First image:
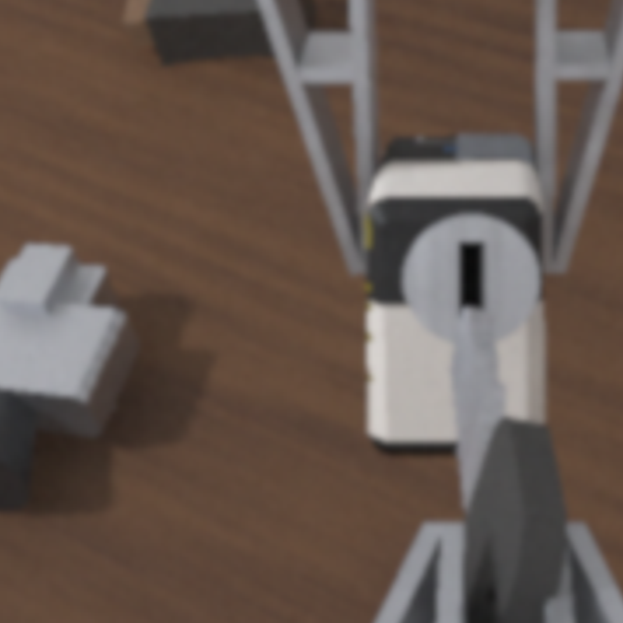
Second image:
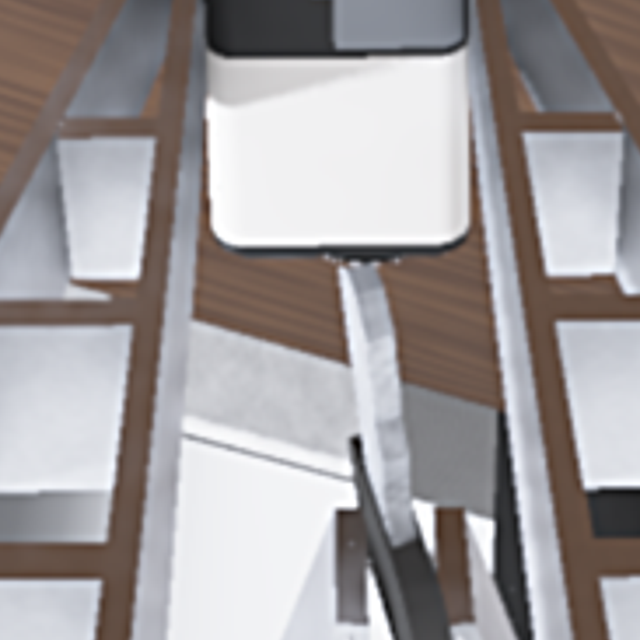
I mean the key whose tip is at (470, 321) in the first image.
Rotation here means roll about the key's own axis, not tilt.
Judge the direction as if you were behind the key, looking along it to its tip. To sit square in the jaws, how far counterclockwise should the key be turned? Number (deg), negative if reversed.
16
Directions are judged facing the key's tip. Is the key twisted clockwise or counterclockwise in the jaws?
Counterclockwise
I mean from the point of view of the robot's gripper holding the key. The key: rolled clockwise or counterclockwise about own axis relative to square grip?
Clockwise
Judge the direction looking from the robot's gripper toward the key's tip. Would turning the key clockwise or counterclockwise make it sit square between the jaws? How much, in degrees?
Counterclockwise, 16°
